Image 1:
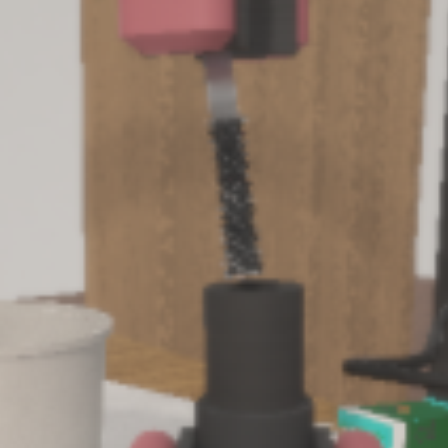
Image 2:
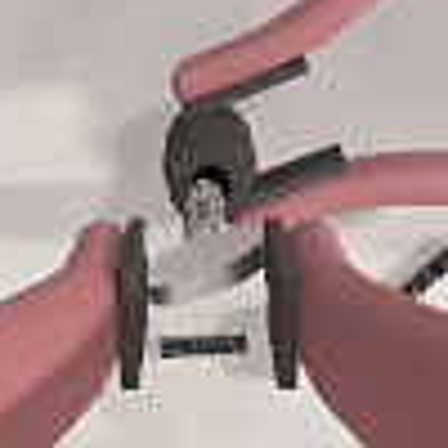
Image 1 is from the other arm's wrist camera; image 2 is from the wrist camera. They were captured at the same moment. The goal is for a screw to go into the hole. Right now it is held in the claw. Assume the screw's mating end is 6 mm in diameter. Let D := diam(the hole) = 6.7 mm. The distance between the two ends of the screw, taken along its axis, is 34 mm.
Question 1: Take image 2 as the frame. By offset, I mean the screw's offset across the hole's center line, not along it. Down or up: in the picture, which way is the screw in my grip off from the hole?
down

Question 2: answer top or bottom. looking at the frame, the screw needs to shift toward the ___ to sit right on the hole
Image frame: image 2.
top

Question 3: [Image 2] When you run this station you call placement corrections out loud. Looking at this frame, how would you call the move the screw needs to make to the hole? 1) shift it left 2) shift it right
2

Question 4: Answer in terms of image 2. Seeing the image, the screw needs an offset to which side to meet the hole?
The right

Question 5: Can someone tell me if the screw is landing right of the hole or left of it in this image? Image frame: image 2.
It's landing left of it.

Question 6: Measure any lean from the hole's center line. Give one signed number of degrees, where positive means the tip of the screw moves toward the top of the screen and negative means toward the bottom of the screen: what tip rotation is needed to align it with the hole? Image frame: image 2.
-7

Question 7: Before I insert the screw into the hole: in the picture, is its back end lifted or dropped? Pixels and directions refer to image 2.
Dropped

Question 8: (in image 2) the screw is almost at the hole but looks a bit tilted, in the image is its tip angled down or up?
its tip is angled up.
